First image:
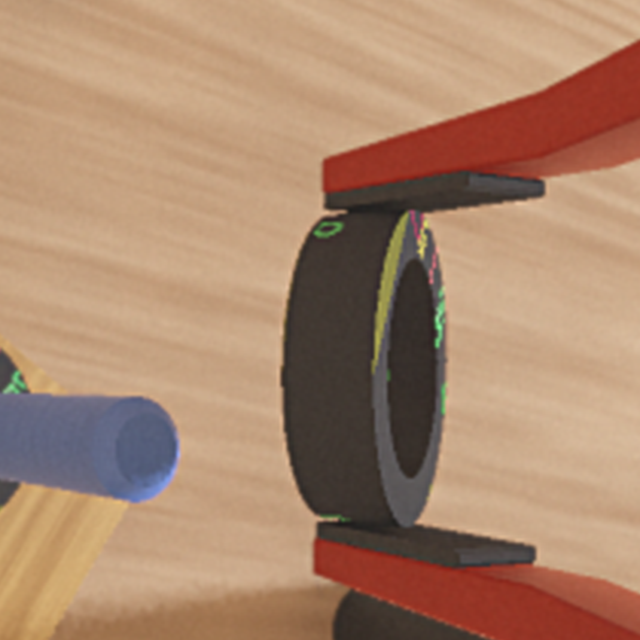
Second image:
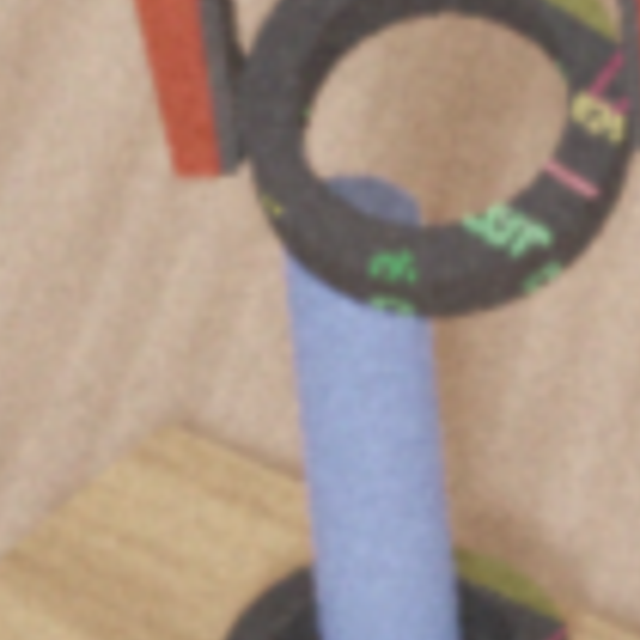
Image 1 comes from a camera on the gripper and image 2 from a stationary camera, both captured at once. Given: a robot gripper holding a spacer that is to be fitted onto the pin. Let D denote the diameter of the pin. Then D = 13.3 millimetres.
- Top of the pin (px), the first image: (146, 450)
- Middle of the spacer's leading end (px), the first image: (329, 366)
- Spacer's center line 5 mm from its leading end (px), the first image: (375, 367)
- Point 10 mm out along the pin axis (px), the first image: (199, 455)
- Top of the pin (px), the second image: (348, 202)
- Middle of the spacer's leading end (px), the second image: (442, 139)
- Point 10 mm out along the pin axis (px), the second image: (339, 114)
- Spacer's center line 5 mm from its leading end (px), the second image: (436, 115)
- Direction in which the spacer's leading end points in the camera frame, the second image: [0.08, 0.54, 0.84]
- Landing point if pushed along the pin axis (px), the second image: (455, 285)
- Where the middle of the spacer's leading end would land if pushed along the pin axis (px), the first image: (231, 367)
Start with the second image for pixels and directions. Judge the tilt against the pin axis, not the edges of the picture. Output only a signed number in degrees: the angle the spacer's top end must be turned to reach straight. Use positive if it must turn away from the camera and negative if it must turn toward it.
29
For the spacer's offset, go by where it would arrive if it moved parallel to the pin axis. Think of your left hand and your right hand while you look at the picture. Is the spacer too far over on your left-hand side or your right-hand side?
It's too far over on the right-hand side.
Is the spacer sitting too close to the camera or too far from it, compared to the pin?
Too close
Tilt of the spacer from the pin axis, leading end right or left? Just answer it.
Right
